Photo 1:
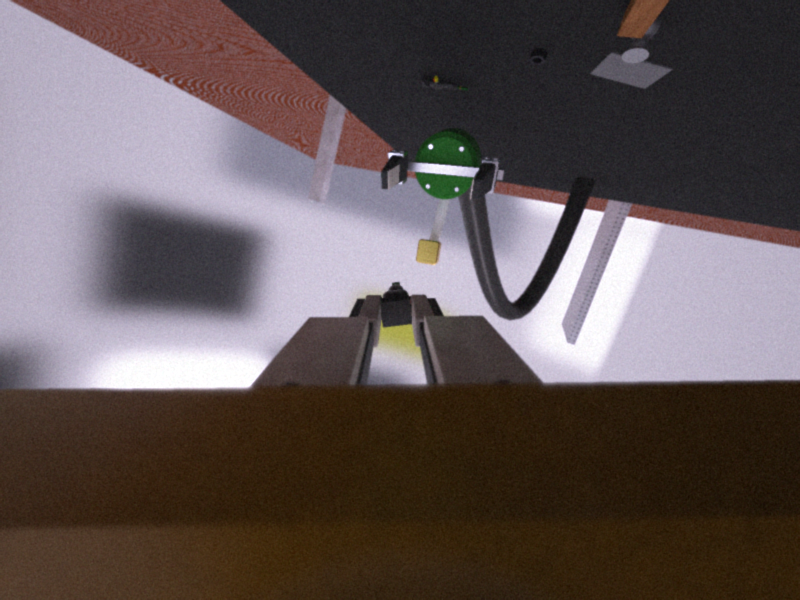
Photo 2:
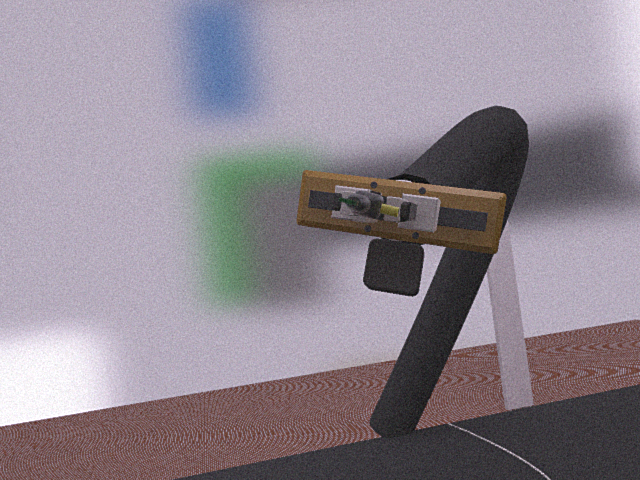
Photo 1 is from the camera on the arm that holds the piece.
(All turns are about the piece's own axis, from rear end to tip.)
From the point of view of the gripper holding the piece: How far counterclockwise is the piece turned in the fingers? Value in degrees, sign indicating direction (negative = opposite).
6.7

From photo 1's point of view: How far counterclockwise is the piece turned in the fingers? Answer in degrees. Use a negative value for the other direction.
6.7

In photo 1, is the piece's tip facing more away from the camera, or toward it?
away
